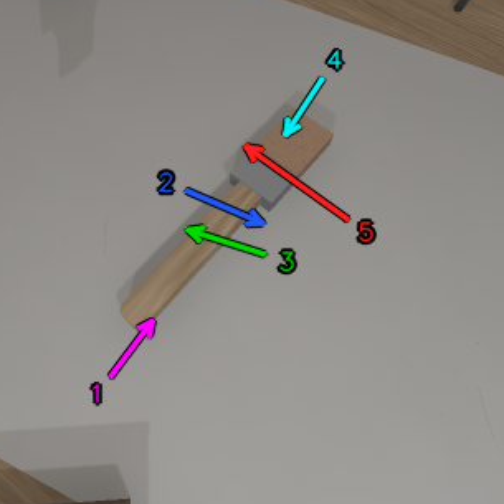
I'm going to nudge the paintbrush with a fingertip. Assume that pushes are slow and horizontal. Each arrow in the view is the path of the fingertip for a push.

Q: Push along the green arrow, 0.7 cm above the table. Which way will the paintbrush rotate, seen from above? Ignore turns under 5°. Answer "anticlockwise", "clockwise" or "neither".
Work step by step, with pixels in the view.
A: The push goes from [264, 254] to [188, 230].
In the view, it goes mostly left.
The center of mass is at [242, 200].
The push's line passes below the center of mass.
Pushing left, below the center of mass, turns it clockwise.
Answer: clockwise
